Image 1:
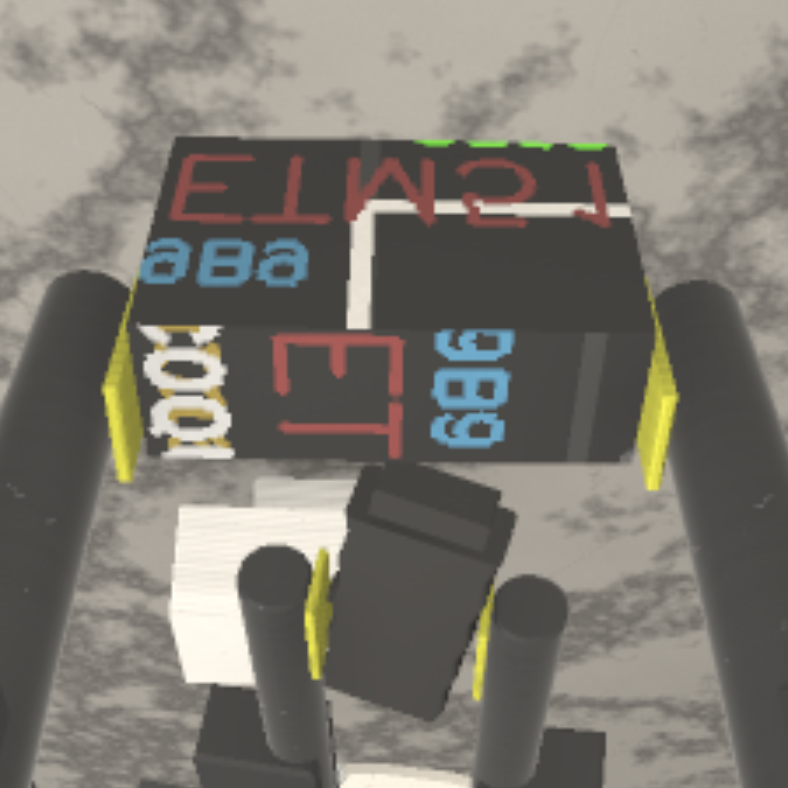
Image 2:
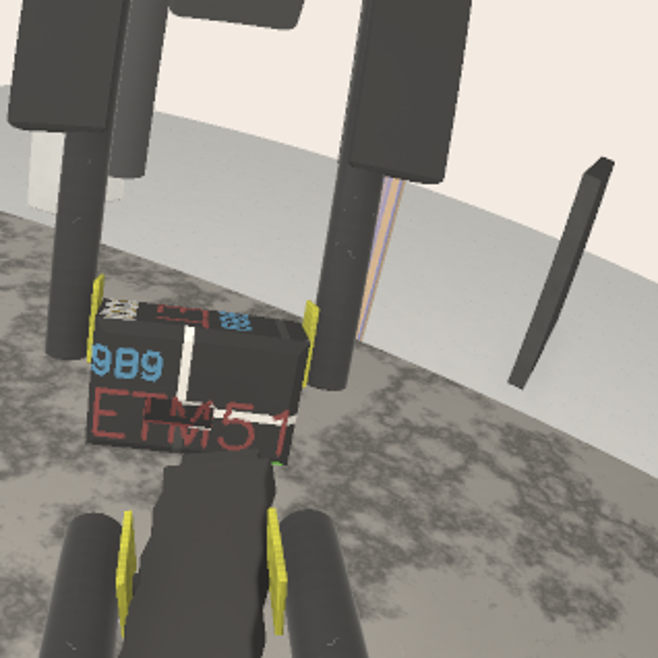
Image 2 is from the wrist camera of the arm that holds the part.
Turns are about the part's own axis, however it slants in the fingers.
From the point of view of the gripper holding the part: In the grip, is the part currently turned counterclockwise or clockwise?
counterclockwise

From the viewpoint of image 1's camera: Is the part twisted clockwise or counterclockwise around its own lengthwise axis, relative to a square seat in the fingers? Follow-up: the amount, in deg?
10° clockwise

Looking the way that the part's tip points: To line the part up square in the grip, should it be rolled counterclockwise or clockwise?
clockwise

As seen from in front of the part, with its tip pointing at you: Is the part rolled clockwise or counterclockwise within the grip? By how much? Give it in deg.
10° clockwise
